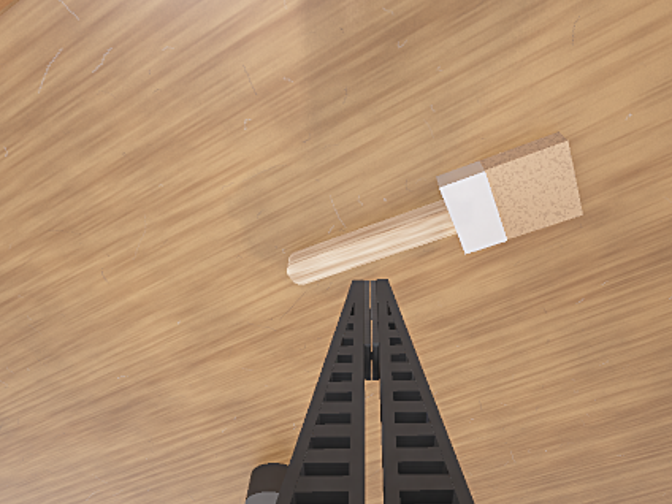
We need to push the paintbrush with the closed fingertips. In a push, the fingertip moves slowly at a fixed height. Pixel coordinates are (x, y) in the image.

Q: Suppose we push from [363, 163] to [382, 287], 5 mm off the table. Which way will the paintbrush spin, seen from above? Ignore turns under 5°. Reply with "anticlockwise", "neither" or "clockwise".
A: anticlockwise
